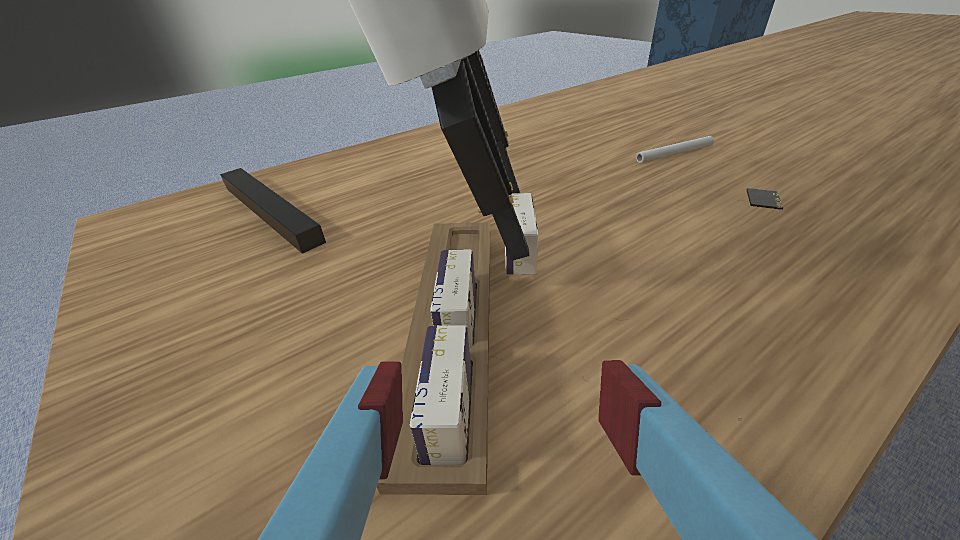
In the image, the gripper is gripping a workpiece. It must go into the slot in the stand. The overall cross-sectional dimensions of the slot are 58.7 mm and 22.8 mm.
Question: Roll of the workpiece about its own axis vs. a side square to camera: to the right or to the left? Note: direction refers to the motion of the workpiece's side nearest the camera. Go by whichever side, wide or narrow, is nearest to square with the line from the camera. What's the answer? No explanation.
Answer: right
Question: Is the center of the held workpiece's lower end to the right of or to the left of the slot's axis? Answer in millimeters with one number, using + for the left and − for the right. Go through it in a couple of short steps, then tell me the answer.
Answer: Leading end at (519, 250), slot at (463, 248)
Gap along the axis ≈ 3.5 mm
Pushed straight in, it lands at (519, 254)
Its miss has a component of 55.3 px to the right
Scale that way ≈ 1.35 px/mm
Offset = 55.3 / 1.35 = 41.0 mm
Final answer: -41.0
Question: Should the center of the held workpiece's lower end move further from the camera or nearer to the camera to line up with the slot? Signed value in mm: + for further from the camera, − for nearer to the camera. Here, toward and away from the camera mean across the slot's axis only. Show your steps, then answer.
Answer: Leading end at (519, 250), slot at (463, 248)
Gap along the axis ≈ 3.5 mm
Pushed straight in, it lands at (519, 254)
Its miss has a component of 8.5 px nearer to the camera
Scale that way ≈ 0.78 px/mm
Offset = 8.5 / 0.78 = 10.9 mm
Final answer: 10.9
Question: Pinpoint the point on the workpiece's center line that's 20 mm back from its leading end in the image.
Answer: (519, 227)
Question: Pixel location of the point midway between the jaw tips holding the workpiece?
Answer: (517, 228)
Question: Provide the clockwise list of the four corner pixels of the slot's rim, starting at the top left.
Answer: (451, 228), (479, 227), (477, 272), (444, 272)
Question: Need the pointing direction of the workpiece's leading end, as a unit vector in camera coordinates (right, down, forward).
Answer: [0.05, 0.79, 0.61]
